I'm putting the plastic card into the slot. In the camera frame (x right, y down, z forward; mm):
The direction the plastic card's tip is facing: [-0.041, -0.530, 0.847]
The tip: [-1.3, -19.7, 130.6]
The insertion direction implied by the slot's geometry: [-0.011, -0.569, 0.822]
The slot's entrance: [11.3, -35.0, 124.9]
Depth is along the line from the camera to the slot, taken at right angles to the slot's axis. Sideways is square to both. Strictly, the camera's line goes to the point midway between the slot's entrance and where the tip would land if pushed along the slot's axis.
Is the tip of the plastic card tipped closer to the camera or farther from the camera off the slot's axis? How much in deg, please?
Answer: farther, 2°
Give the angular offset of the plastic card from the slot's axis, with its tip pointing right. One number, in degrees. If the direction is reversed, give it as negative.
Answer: -2
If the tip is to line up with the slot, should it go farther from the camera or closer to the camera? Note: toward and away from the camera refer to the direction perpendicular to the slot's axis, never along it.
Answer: closer
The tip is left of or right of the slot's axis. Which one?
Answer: left
